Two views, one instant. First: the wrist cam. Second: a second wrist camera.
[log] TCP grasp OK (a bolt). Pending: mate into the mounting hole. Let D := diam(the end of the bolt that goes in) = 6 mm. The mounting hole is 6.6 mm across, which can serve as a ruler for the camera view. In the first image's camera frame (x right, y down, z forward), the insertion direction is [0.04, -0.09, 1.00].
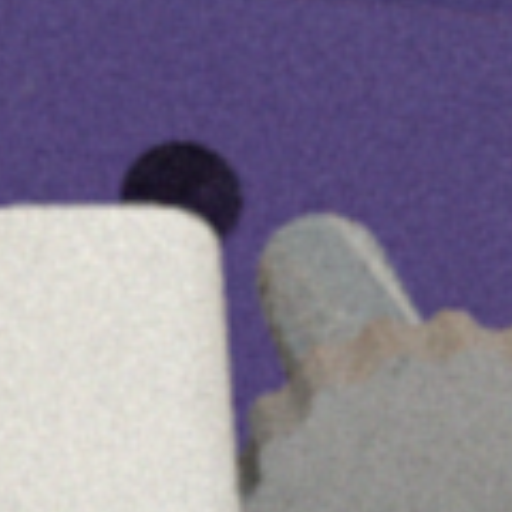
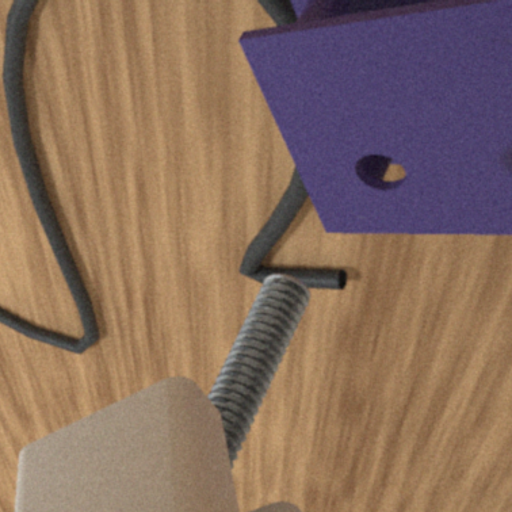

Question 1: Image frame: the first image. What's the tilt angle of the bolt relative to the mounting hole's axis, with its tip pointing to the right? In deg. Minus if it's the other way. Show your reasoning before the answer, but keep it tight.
Tip at (320, 276)
30 mm back along its center line: (409, 469)
If it were straight, that would be at (409, 469)
The difference has a component of 0.0 px to the left
At about 28.91 px/mm, that's 0.0 / 28.91 = 0.0 mm
Its tail end leans asin(0.0 / 30) = 0° that way
Answer: 0
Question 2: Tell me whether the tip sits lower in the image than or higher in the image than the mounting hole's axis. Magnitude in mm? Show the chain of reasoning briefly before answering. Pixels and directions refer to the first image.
Tip at (320, 276), mounting hole at (180, 201)
Gap along the axis ≈ 24.3 mm
Pushed straight in, it lands at (273, 174)
Its miss has a component of 27.6 px toward the top of the picture
Scale that way ≈ 18.56 px/mm
Offset = 27.6 / 18.56 = 1.5 mm
Answer: Higher, 1.5 mm
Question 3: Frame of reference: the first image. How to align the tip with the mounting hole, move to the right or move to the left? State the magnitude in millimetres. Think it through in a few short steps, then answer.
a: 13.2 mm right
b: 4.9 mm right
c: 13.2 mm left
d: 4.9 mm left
Tip at (320, 276), mounting hole at (180, 201)
Gap along the axis ≈ 24.3 mm
Pushed straight in, it lands at (273, 174)
Its miss has a component of 93.0 px to the right
Scale that way ≈ 18.88 px/mm
Offset = 93.0 / 18.88 = 4.9 mm
Answer: d
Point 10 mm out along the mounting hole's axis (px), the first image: (191, 240)
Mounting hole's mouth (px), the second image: (380, 172)
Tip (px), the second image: (287, 288)
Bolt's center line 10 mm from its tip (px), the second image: (256, 353)
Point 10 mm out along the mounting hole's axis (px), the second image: (355, 227)
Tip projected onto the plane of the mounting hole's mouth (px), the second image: (354, 147)
